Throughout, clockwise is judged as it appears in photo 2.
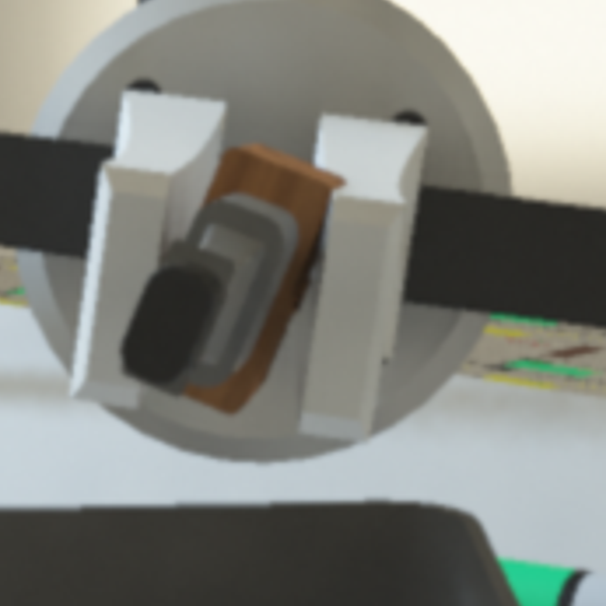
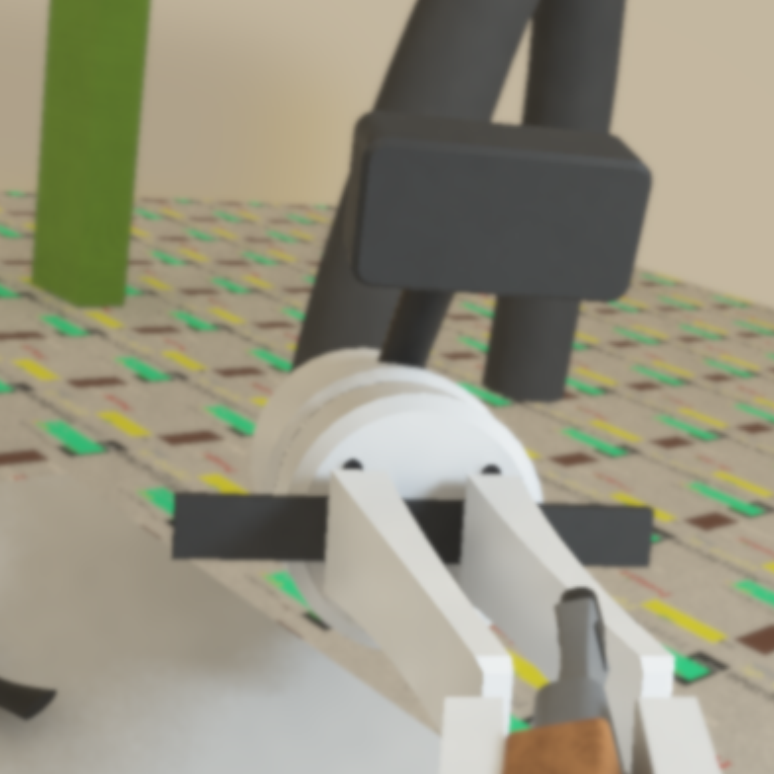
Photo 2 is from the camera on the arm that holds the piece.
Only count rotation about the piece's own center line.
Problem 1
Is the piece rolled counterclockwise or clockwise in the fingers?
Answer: counterclockwise
